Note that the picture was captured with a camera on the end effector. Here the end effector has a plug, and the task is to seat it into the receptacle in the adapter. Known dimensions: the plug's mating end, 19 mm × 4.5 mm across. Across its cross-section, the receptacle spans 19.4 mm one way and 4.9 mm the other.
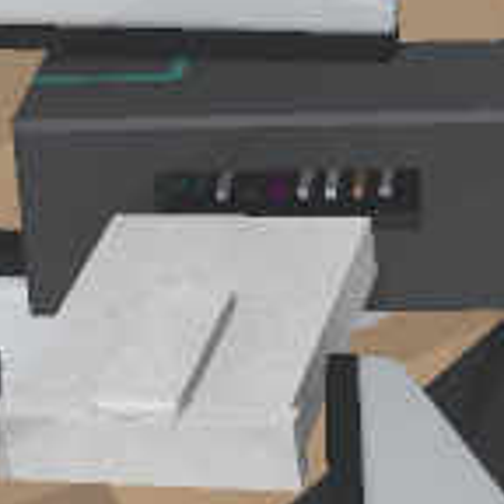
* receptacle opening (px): (287, 201)
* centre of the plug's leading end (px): (245, 241)
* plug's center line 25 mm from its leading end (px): (148, 438)
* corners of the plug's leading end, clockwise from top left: (116, 212), (370, 215), (377, 270), (125, 265)
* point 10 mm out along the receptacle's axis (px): (274, 257)
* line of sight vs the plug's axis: 34.2°
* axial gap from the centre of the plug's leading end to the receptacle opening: 2 mm
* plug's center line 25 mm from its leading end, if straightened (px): (205, 398)
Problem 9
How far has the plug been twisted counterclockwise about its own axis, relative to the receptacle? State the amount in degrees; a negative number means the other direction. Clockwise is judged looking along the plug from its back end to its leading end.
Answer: +2.6
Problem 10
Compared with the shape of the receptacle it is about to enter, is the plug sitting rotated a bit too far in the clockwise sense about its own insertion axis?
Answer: No
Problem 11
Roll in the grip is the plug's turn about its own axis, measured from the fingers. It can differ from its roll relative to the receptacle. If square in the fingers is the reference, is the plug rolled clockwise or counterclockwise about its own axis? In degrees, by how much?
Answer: counterclockwise, 7.3°
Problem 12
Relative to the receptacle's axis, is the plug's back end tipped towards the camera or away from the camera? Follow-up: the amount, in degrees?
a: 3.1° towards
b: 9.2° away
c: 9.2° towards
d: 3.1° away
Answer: b
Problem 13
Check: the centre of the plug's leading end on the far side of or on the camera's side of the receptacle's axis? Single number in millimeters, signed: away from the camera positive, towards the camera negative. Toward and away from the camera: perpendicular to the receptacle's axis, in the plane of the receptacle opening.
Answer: +3
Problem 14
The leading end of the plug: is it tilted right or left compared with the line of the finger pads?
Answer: right
